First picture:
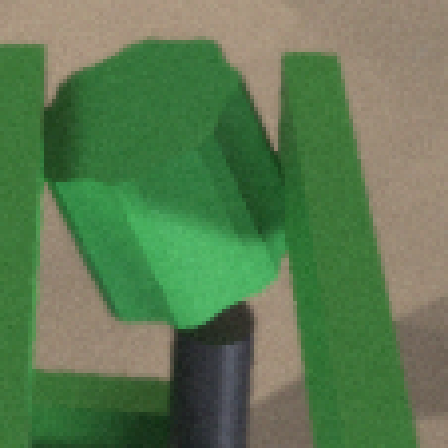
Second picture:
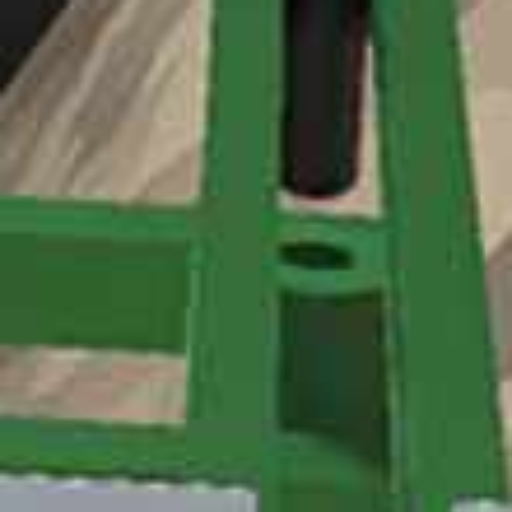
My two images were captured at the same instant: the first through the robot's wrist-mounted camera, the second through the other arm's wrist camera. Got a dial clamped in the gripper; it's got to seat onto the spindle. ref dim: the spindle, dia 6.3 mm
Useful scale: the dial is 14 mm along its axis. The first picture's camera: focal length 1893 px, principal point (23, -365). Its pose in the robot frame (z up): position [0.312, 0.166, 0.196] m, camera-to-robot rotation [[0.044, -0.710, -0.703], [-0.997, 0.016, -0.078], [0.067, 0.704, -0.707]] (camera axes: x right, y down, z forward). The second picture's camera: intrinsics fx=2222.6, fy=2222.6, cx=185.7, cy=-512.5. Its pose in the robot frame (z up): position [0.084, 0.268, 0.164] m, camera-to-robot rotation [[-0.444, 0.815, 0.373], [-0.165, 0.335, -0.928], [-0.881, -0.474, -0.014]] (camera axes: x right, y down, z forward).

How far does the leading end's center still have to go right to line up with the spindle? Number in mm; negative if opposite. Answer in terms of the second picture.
-0.6
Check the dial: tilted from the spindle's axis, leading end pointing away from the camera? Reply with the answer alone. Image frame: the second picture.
Yes
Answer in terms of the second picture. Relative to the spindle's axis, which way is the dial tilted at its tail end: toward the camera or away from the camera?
Toward
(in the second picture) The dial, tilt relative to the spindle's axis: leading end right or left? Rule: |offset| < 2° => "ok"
ok
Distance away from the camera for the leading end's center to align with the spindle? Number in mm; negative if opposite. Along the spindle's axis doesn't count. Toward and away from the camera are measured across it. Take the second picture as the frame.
1.4
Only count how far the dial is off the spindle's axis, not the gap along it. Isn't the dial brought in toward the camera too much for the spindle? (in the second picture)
Yes
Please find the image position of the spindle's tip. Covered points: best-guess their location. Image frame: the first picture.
(213, 317)
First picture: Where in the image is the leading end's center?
(197, 249)
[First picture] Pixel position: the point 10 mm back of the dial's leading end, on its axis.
(149, 145)
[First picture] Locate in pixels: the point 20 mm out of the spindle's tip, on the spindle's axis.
(225, 92)
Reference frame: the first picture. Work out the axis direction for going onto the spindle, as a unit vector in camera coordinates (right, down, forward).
[-0.01, 0.94, 0.34]
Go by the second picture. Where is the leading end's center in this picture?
(316, 255)
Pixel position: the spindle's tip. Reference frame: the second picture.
(313, 170)
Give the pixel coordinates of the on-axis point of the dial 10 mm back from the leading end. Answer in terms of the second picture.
(307, 404)
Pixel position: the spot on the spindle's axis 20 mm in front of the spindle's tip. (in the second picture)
(299, 405)
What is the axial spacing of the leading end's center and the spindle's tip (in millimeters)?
5.9
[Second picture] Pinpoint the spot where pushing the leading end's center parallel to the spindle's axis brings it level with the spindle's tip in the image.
(321, 184)
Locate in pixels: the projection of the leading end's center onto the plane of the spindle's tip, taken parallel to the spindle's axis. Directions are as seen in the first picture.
(194, 312)
